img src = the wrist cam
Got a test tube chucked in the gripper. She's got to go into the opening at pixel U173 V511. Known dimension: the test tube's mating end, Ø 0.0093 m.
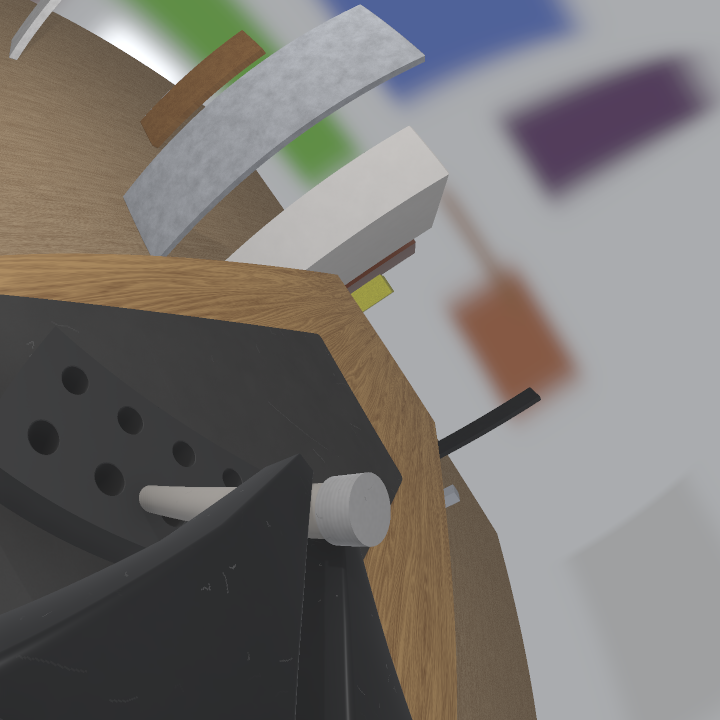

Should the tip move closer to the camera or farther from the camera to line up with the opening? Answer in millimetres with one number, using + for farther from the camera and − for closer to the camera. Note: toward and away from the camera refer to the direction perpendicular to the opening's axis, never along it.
+7

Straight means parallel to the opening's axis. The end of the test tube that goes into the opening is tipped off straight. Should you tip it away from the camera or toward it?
toward

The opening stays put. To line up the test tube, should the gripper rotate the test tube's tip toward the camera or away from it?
Rotate the tip 15° toward the camera.

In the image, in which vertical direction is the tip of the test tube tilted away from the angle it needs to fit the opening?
Up

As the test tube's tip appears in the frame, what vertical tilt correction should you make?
Tip tilted down

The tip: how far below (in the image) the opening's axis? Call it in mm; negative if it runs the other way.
-8
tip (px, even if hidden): (150, 498)
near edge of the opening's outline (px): (162, 517)
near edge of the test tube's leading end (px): (140, 503)
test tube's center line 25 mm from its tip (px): (180, 503)
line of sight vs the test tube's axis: 20 degrees
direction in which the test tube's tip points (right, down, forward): [-0.82, 0.28, 0.49]
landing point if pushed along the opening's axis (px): (148, 500)
